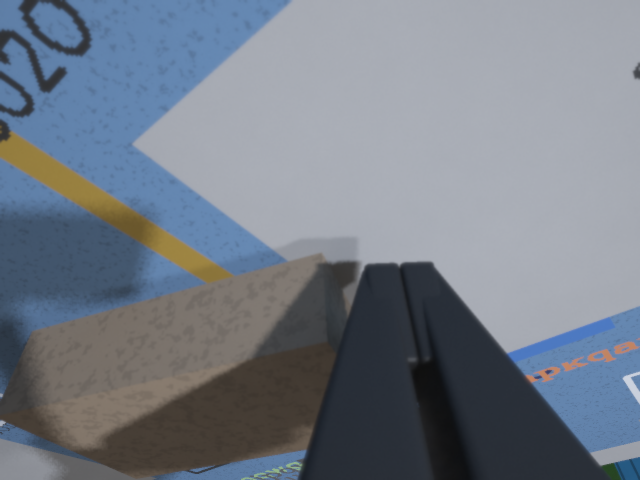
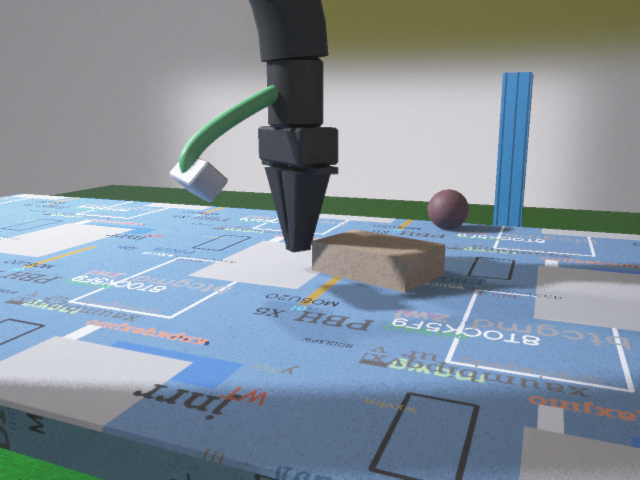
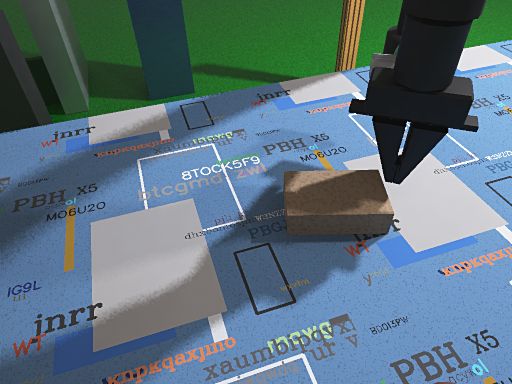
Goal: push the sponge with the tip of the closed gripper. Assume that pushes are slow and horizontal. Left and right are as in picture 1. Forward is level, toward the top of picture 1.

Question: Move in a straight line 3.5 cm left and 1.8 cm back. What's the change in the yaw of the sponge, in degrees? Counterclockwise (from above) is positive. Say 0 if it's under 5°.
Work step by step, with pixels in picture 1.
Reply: The push goes from (394, 287) to (256, 332).
In picture 1, it goes mostly left.
The center of mass is at (214, 383). Projected to the push's height, it's at (213, 392).
The push's line passes above the center of mass.
Pushing left, above the center of mass, turns it counterclockwise.
Answer: 13

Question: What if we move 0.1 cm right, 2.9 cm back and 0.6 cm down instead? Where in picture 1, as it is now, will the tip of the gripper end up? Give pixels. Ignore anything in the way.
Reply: (381, 330)

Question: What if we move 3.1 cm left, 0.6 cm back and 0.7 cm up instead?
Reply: (268, 328)

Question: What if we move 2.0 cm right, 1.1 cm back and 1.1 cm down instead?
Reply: (453, 277)
